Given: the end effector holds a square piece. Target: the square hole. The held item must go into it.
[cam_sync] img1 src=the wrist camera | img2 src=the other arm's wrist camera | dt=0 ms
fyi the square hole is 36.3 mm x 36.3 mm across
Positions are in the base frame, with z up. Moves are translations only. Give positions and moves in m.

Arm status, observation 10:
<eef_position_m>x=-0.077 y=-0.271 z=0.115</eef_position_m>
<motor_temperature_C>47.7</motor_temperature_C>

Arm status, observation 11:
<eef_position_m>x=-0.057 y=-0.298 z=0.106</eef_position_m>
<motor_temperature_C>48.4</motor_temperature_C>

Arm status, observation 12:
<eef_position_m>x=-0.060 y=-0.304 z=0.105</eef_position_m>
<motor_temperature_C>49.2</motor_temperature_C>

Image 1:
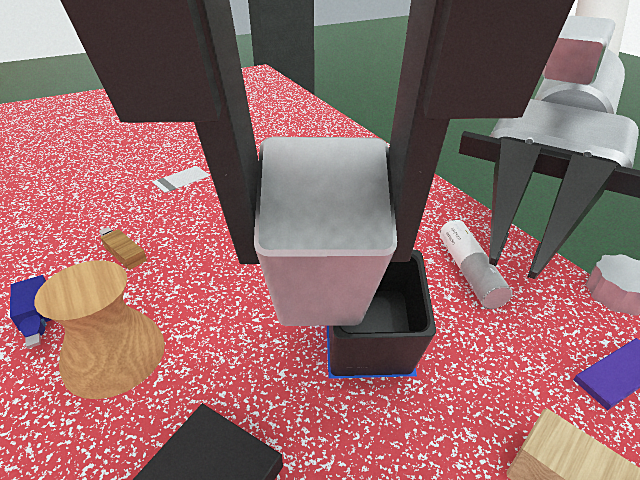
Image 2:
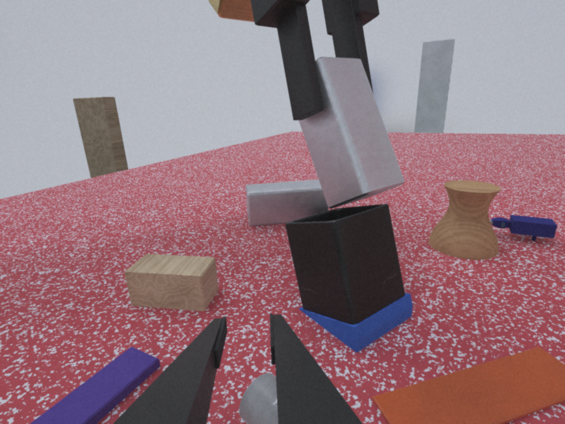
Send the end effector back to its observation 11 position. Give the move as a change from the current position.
x=0.003 y=0.006 z=0.001
